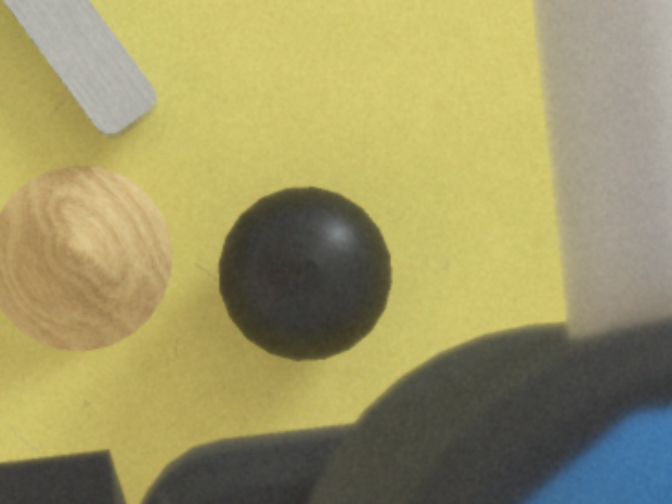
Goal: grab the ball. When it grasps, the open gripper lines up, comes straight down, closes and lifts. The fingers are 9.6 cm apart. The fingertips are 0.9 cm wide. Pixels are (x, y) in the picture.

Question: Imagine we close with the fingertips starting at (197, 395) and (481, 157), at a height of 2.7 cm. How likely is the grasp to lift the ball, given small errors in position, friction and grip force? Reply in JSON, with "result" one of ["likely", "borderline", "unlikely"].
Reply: {"result": "likely"}
